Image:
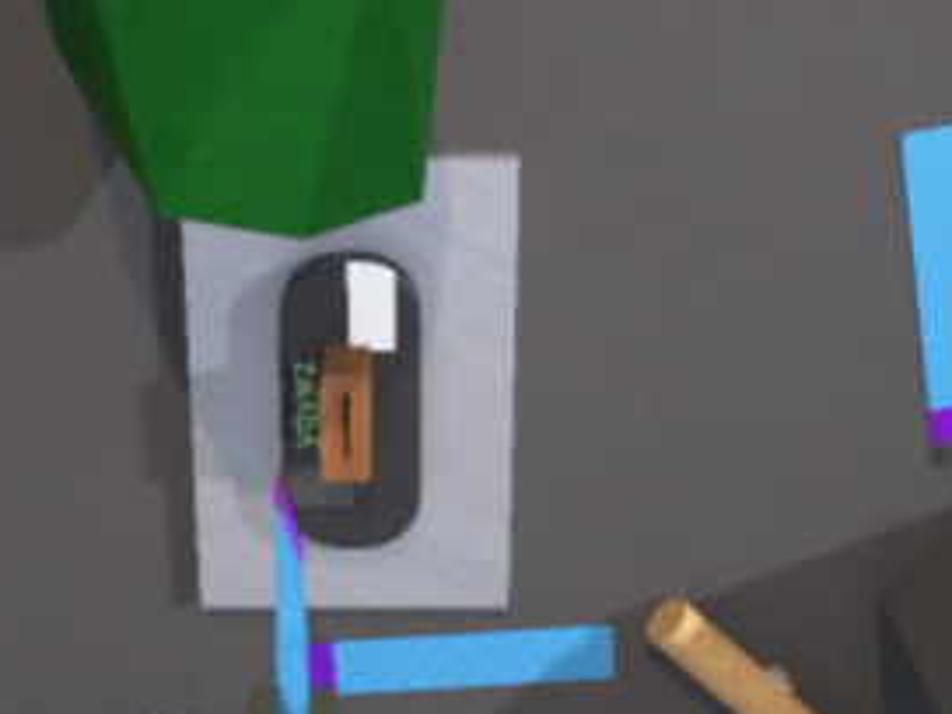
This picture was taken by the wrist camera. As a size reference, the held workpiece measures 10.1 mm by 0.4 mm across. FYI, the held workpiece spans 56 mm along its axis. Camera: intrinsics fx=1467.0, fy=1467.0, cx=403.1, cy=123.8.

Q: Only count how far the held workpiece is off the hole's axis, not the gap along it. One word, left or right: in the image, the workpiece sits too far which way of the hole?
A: left
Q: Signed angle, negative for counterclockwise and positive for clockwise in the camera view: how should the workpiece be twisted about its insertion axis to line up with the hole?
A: 17°
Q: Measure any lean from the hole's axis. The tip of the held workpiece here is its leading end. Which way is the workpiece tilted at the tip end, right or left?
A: Left
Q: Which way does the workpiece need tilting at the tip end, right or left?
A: Right
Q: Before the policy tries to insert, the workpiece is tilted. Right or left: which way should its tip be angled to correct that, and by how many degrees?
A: Right, 5 degrees
